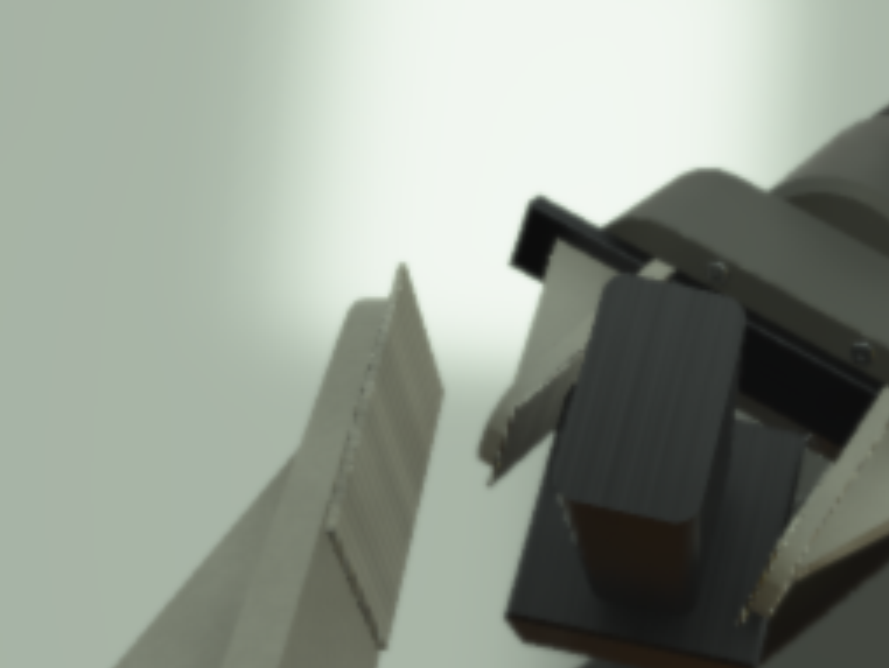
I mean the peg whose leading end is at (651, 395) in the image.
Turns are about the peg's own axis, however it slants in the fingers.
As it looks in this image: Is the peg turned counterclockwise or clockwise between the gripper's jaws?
counterclockwise
